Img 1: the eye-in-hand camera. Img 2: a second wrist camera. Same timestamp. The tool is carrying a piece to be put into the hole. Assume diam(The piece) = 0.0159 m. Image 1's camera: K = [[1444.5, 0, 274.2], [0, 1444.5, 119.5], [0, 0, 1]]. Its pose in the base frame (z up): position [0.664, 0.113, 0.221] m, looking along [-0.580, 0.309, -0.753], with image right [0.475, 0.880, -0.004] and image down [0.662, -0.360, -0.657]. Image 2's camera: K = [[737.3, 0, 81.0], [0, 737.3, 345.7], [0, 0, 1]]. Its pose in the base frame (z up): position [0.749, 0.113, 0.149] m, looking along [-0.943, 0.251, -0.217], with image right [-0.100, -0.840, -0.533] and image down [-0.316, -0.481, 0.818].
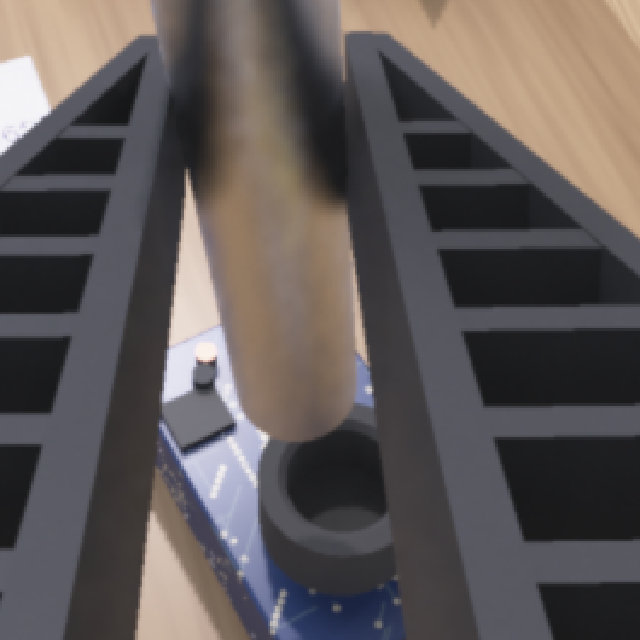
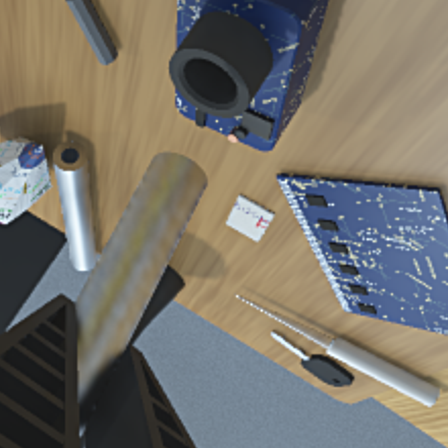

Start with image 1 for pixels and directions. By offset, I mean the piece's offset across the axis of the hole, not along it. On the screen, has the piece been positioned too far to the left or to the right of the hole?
It has been positioned too far to the left.
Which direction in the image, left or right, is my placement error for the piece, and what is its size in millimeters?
Left, 6.7 mm
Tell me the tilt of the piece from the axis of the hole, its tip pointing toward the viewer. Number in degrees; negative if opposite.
-7
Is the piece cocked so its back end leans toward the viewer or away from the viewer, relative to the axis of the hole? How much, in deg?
7° toward
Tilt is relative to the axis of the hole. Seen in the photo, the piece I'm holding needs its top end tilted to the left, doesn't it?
No
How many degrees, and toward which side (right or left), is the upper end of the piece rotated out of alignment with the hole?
3° to the left
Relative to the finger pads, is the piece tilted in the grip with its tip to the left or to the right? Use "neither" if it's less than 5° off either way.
neither
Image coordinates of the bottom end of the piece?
(296, 383)
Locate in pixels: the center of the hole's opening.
(342, 475)
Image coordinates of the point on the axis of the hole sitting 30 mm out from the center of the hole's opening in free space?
(349, 364)
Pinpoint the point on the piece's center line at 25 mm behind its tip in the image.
(284, 295)
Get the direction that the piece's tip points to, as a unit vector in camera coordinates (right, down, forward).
[0.07, 0.56, 0.83]
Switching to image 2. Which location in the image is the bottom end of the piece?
(179, 173)
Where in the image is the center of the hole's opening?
(208, 84)
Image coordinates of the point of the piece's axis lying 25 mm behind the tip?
(139, 250)
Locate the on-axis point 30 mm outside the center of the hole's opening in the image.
(150, 171)
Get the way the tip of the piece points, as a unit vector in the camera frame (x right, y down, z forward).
[0.44, -0.84, 0.32]
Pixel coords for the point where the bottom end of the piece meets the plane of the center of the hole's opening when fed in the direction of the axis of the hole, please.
(226, 101)
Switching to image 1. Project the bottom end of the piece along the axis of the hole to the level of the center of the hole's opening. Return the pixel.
(295, 475)
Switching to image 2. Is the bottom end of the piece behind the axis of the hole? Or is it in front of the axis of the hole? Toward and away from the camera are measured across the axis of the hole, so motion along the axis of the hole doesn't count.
Behind
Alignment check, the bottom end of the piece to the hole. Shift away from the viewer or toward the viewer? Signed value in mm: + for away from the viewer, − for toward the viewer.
-1.4
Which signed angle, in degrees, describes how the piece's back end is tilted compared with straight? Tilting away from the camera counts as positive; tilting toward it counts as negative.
-6°
